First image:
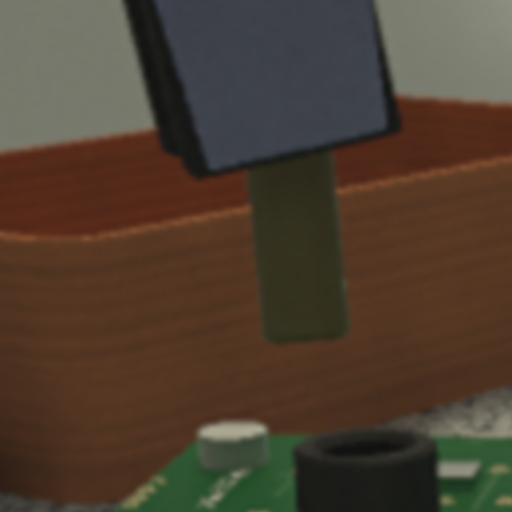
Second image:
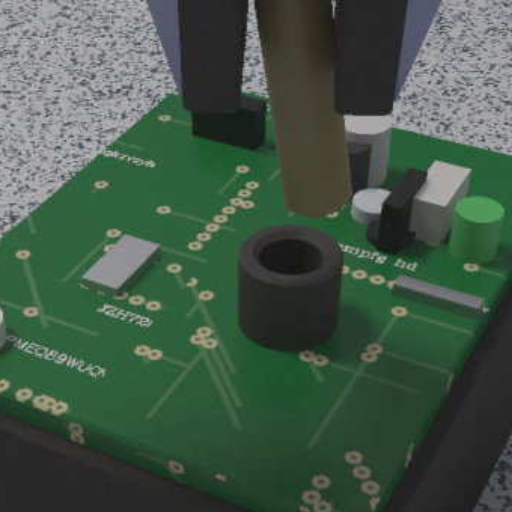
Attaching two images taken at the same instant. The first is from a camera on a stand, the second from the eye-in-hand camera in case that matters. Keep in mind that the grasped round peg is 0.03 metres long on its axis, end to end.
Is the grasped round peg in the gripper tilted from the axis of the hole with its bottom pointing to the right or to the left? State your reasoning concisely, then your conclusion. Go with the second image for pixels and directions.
Bottom at (318, 201)
20 mm back along its center line: (295, 17)
If it were straight, that would be at (332, 14)
The difference has a component of 37.0 px to the left
At about 10.8 px/mm, that's 37.0 / 10.8 = 3.4 mm
Its rear end leans asin(3.4 / 20) = 10° that way, so its bottom points to the right
Answer: right
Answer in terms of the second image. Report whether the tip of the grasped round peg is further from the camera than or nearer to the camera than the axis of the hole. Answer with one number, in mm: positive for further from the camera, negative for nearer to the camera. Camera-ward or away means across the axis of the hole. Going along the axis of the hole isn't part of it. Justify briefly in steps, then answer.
The second image: bottom at (318, 201), hole at (291, 251)
The first image: bottom at (307, 340), hole at (364, 443)
Let g be the gap along the axis, d the offset away from the second image's camera, and s the offset to the right in the second image
s ≈ 2.7 mm
In the second image it looks 5.4 mm out along the axis: 0.82 g + 0.57 d - 0.01 s = 5.4
In the first image it looks -4.1 mm across the axis (right is positive): 0.99 d + 0.16 s = -4.1
Solving: g = 9.8 mm, d = -4.6 mm
Answer: -4.6
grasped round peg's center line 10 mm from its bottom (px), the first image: (295, 218)
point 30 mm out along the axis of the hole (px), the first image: (342, 85)
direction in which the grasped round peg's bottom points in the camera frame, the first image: [0.07, 0.99, 0.14]
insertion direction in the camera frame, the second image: [0.02, 0.71, 0.70]
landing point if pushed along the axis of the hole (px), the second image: (313, 276)
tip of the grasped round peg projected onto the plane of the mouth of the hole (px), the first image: (315, 456)
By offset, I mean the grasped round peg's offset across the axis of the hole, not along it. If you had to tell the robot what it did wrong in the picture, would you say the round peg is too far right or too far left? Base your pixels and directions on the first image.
I'd say it's too far left.
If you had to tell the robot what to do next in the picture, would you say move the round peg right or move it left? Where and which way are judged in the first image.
I'd say move it right.
